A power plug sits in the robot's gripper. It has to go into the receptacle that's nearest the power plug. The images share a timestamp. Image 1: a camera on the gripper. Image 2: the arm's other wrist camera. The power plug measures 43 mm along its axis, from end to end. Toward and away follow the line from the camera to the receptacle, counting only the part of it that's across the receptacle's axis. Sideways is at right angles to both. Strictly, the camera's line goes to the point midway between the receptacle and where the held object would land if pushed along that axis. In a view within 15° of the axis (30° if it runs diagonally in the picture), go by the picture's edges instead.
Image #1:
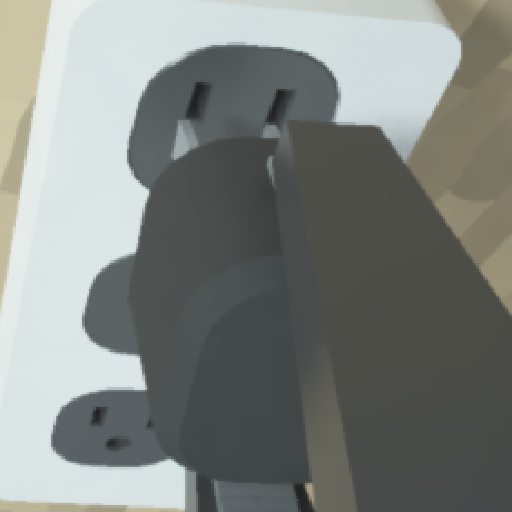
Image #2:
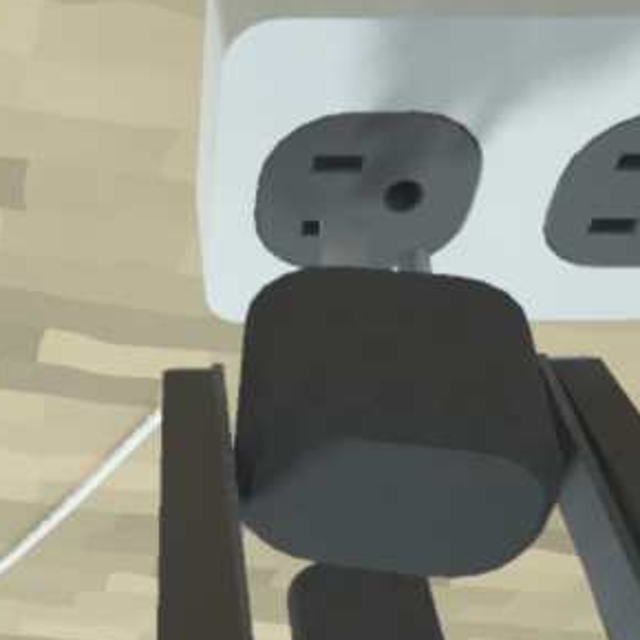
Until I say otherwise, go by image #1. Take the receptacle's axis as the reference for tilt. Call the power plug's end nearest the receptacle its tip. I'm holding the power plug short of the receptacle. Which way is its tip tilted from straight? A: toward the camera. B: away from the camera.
B
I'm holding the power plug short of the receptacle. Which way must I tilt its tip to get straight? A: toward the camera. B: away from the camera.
A
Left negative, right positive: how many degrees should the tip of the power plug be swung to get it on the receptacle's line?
5°
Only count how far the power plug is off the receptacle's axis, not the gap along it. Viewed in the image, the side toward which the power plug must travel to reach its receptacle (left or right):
Right
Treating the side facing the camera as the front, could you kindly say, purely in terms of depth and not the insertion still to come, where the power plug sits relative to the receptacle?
In front of it
